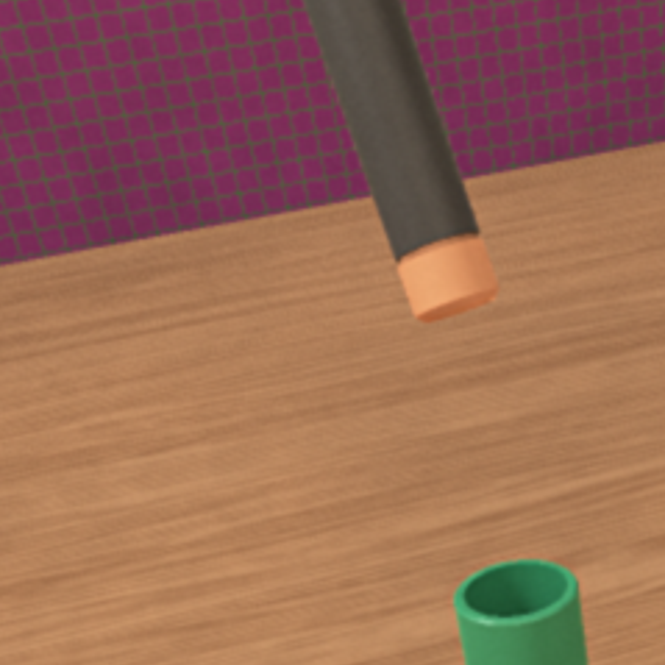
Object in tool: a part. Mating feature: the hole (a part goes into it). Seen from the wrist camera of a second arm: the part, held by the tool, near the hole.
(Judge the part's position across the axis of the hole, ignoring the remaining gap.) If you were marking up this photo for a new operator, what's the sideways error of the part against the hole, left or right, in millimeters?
Left, 1.5 mm

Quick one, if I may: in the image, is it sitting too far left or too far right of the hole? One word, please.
left

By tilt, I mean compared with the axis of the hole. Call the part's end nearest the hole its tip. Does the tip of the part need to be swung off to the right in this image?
No.

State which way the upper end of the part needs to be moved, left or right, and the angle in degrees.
Right, 10 degrees

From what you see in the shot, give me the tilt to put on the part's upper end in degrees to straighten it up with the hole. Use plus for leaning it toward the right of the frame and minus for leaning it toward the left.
10°

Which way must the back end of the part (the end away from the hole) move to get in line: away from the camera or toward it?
Toward it

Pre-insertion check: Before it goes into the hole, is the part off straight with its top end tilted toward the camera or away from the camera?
Its top end is tilted 23° away from the camera.
